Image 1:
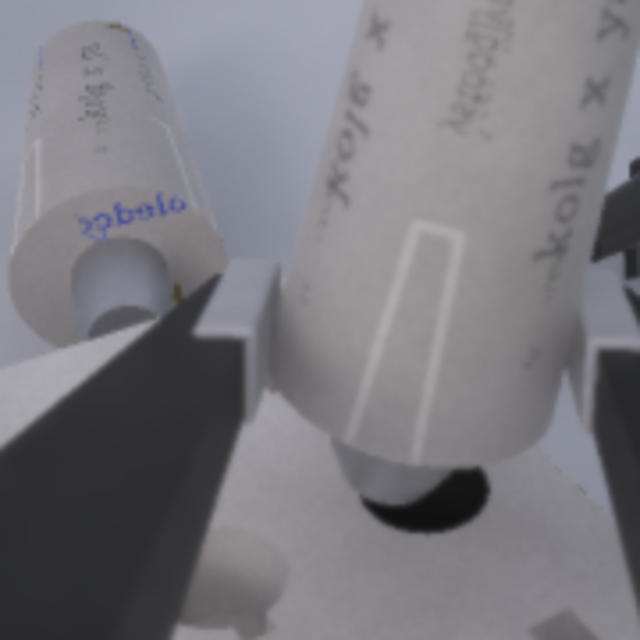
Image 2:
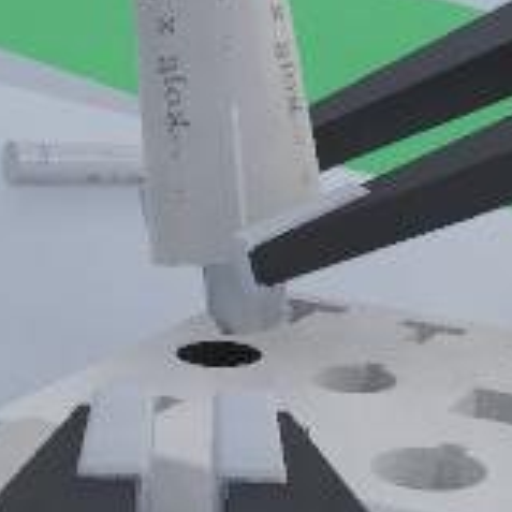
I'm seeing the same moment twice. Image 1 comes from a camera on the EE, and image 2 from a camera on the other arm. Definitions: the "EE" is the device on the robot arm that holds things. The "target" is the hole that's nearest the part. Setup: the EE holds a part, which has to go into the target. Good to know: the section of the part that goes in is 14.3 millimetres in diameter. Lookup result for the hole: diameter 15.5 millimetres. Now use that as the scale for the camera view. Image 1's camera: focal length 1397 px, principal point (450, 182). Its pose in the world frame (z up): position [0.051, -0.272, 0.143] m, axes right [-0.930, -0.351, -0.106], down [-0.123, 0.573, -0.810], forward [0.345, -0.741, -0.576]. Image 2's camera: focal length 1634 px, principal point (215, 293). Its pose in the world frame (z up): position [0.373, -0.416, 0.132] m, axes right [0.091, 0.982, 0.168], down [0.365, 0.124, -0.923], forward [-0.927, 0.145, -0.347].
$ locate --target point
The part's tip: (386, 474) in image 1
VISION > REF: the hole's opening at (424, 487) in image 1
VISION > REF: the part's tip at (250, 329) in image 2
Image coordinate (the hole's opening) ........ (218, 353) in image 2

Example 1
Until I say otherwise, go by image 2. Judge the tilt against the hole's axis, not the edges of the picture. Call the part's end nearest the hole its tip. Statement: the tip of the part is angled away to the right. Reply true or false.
true
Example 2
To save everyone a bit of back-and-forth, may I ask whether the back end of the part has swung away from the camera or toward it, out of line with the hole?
Away
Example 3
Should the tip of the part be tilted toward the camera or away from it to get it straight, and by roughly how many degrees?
Away from the camera, 8°
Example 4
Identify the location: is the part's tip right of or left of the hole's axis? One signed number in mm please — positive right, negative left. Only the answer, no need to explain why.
5.6
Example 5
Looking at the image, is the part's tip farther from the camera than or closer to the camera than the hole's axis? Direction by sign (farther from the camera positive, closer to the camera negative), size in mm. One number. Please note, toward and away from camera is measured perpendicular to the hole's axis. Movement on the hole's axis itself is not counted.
-2.0
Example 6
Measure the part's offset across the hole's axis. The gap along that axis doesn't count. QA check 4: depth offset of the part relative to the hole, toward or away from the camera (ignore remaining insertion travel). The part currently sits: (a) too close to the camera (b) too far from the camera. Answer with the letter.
a
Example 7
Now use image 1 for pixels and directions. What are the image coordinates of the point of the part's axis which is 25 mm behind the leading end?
(434, 287)
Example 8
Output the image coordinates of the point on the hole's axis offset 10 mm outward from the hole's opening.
(426, 420)
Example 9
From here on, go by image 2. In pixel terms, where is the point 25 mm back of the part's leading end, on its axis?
(233, 188)
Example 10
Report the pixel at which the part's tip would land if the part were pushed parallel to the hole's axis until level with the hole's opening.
(249, 357)
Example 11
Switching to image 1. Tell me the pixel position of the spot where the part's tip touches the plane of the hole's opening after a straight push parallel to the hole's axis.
(385, 509)
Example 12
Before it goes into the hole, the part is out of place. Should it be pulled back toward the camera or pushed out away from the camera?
Pushed out
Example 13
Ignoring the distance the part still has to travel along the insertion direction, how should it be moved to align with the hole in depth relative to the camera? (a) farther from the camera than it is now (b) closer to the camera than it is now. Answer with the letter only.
a
